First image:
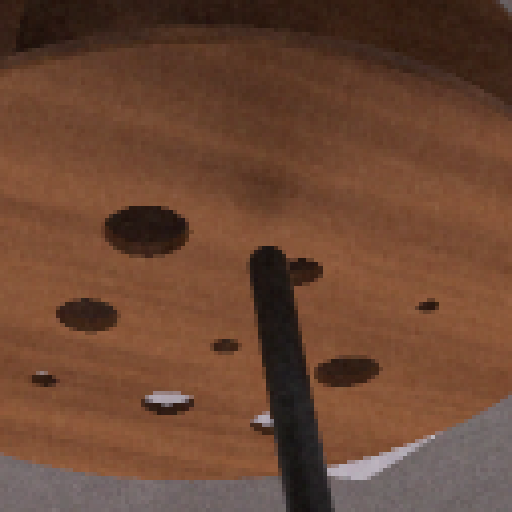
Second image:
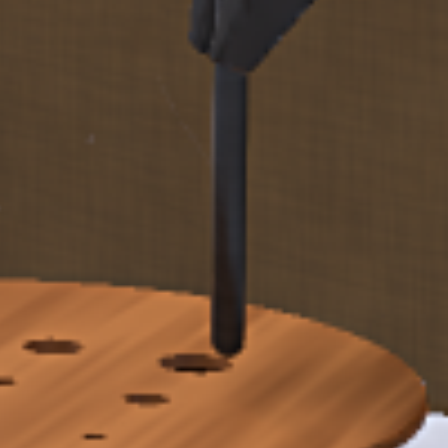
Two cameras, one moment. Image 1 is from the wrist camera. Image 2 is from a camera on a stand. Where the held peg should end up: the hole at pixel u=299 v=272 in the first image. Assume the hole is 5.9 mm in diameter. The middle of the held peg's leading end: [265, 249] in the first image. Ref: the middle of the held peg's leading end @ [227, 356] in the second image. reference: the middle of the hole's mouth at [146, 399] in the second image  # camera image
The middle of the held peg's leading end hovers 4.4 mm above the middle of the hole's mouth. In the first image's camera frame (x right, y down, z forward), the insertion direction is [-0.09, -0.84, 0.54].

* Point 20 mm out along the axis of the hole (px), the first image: [313, 423]
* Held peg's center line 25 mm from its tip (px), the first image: [302, 464]
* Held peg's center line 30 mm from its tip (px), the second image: [230, 135]
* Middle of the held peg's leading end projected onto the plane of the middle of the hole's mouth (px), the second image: [228, 389]
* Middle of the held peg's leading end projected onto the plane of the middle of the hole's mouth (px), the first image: [263, 216]
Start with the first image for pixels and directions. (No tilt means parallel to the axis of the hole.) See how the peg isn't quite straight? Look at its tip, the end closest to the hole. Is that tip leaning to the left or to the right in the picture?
Left
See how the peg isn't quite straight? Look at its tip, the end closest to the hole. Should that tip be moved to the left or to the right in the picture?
Right
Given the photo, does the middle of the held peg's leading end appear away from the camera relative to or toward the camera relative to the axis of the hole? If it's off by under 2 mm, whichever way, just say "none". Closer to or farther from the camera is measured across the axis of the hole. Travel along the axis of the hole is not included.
Toward
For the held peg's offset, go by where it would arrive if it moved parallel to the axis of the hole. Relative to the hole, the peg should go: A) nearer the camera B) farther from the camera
B
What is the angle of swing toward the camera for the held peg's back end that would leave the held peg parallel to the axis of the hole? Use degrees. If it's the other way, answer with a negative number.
0.1
